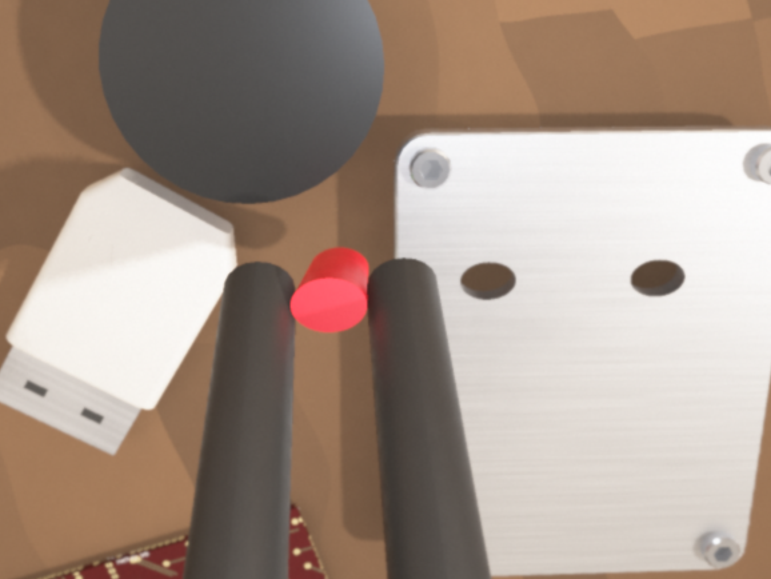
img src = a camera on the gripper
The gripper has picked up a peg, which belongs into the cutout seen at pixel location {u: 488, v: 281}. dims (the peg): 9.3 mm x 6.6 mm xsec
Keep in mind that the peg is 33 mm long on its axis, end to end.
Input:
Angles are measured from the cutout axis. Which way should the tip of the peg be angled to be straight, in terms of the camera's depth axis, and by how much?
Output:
Toward the camera, 13°
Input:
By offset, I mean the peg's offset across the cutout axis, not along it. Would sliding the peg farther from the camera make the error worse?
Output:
No
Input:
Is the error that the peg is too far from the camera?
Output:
No
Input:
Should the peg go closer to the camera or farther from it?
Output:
Farther
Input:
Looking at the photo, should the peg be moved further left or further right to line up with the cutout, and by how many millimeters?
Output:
Further right, 23.5 mm
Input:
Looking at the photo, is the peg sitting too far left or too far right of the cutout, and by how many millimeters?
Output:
Too far left, 23.5 mm
